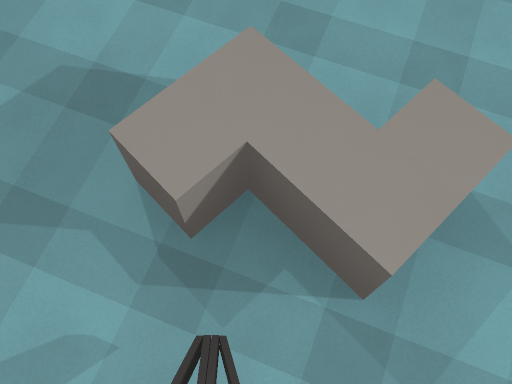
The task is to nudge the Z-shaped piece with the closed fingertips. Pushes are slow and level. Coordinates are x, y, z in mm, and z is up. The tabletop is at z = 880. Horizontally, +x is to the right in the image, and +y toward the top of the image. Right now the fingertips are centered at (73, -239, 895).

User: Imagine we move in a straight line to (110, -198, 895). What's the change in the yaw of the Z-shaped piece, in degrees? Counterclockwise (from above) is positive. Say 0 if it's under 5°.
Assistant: 24

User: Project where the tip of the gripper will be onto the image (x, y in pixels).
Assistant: (355, 183)
